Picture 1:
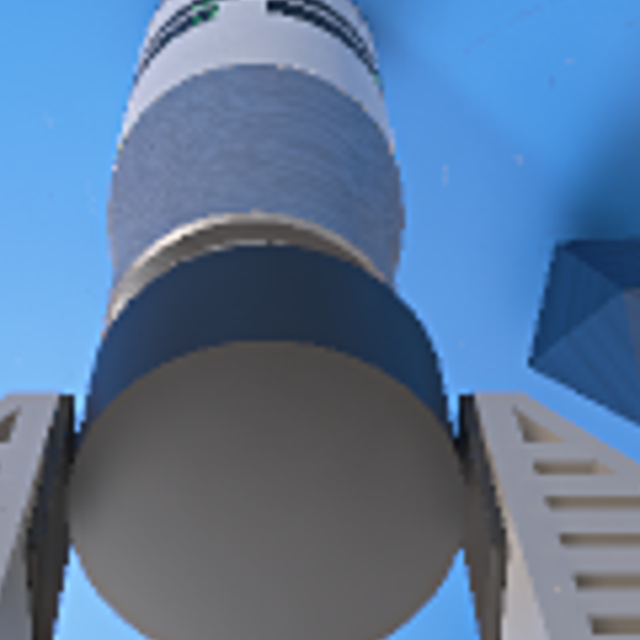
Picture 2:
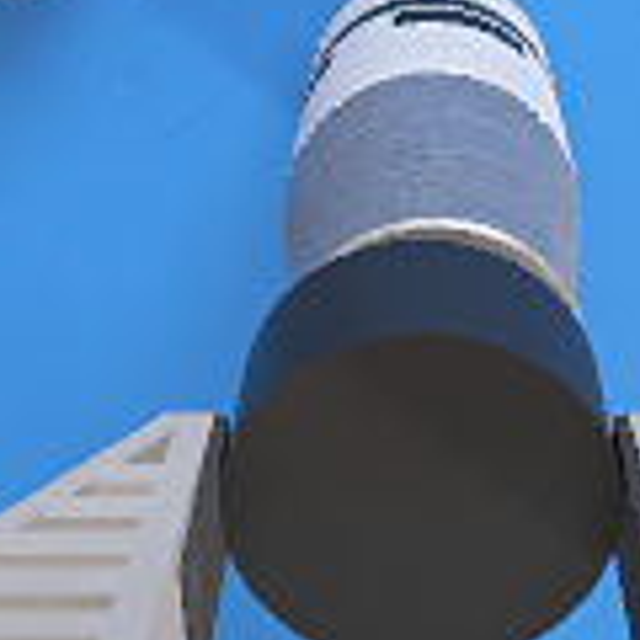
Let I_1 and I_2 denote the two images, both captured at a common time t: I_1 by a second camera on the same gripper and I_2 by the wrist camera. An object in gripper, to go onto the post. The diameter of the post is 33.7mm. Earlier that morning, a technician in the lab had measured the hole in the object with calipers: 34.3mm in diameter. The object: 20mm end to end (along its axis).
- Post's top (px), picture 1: (253, 354)
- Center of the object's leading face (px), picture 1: (266, 404)
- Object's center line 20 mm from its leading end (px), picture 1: (266, 513)
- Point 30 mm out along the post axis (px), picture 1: (251, 510)
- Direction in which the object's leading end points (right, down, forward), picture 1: [0.00, -0.49, 0.87]
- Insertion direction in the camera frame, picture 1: [0.00, -0.49, 0.87]
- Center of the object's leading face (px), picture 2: (421, 402)
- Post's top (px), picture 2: (434, 363)
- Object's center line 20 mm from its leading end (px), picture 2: (421, 509)
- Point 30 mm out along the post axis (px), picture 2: (437, 516)
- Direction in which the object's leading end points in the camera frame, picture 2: [0.00, -0.49, 0.87]
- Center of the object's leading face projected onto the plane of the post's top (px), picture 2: (421, 358)
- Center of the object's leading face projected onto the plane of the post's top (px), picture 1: (266, 359)
